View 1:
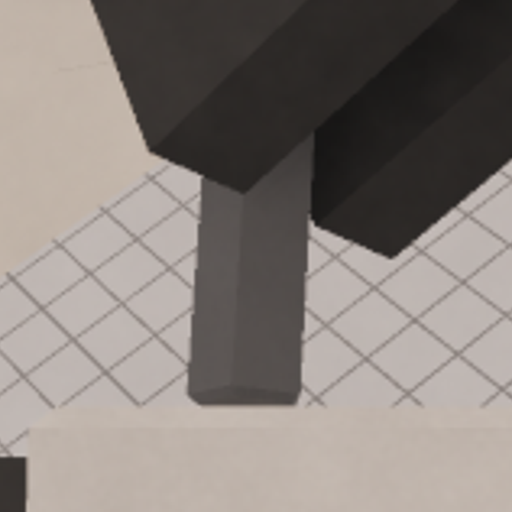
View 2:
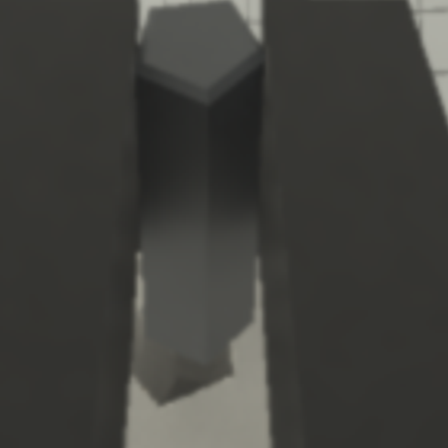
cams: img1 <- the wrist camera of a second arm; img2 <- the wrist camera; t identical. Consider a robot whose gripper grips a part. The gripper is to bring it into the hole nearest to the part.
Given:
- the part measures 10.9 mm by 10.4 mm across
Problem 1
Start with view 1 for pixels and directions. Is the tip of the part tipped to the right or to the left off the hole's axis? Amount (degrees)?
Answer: Left, 3°
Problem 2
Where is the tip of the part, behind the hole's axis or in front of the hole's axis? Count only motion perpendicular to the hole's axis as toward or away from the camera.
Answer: Behind
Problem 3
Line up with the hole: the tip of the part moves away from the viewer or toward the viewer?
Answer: Toward
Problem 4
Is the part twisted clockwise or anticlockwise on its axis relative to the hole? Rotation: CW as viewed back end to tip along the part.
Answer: Anticlockwise
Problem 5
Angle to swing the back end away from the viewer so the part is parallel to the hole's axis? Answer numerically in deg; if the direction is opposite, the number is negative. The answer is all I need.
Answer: -6
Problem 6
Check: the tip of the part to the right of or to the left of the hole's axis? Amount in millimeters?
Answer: Right, 1 mm
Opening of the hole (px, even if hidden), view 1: (233, 455)
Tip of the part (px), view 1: (247, 407)
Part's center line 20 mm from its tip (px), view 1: (260, 203)
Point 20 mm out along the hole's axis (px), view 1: (234, 240)
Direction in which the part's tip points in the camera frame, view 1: [-0.05, 0.97, -0.25]
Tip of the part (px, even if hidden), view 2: (196, 317)
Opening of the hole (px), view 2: (177, 344)
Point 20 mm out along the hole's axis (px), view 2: (152, 244)
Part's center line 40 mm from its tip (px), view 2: (197, 69)
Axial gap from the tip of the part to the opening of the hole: 5 mm
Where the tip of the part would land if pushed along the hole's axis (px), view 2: (202, 338)
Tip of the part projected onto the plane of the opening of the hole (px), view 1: (247, 457)
